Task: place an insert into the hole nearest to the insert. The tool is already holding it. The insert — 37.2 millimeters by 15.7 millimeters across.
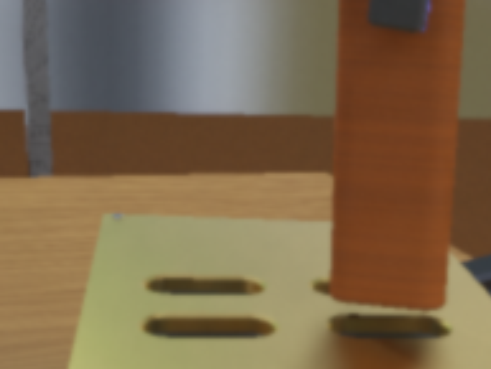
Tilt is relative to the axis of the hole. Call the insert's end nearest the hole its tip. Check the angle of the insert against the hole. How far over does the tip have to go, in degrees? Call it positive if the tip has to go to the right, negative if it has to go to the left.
-4°

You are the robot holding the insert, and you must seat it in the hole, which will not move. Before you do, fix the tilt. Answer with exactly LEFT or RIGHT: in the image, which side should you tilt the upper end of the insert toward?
RIGHT

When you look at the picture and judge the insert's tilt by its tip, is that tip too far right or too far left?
The tip is too far right.

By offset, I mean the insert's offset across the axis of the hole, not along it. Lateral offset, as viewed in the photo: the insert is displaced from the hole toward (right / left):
Left

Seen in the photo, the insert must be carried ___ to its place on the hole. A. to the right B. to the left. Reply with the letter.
A

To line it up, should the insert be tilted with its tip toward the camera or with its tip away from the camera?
Tilt it 7° with its tip away from the camera.

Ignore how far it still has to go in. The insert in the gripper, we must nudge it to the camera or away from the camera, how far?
To the camera, 5.7 mm.
